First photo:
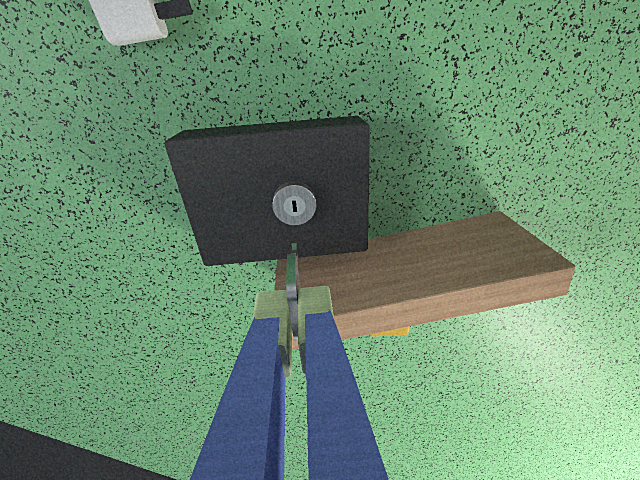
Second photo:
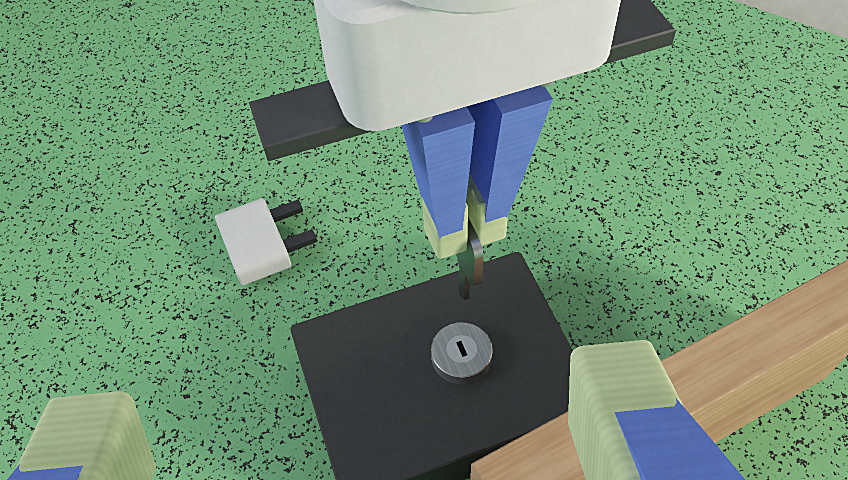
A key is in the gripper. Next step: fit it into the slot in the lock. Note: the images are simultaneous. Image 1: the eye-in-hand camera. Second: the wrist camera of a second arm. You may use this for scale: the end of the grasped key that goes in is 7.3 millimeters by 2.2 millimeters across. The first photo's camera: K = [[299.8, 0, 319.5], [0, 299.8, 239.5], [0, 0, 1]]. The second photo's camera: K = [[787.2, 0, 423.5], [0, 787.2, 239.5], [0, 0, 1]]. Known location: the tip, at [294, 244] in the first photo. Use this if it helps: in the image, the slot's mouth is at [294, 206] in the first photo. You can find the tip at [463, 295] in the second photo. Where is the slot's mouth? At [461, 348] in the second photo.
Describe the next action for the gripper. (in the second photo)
It's lined up and straight, so guide it straight in.
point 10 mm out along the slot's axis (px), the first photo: [294, 213]
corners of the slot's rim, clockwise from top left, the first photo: [291, 200], [295, 200], [297, 211], [293, 212]
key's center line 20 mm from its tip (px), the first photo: [294, 269]
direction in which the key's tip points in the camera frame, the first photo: [-0.08, -0.51, 0.86]
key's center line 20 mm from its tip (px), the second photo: [463, 267]
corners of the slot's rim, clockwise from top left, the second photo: [455, 342], [461, 340], [467, 355], [462, 357]
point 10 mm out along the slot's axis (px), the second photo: [461, 338]
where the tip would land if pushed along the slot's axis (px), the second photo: [462, 348]
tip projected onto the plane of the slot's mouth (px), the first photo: [294, 206]
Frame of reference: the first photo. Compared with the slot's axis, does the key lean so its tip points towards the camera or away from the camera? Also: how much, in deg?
0.1° away
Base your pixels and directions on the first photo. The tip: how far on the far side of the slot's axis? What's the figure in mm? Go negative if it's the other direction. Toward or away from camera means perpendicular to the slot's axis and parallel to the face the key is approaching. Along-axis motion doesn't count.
0
